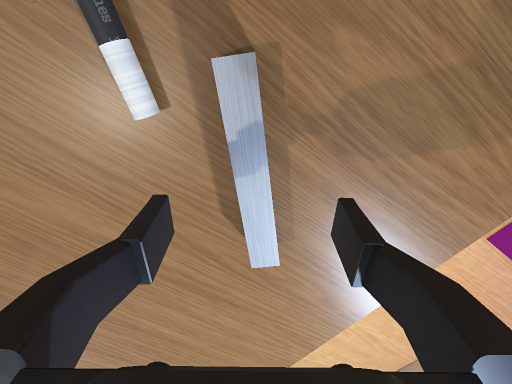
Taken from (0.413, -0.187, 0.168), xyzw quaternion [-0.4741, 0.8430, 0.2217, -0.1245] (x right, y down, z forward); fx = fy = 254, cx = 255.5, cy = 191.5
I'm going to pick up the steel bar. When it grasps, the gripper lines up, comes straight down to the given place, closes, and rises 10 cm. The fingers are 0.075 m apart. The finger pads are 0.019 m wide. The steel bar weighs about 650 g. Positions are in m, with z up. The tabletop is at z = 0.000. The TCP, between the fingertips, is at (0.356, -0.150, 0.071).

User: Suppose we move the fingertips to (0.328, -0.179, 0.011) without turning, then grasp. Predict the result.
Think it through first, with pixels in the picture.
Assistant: Open fingertips: (256, 176) and (365, 178)
Their height above the table: 0.011 m
Way in: a finger hits the steel bar at (255, 171).
Answer: A finger hits the steel bar on the way in.
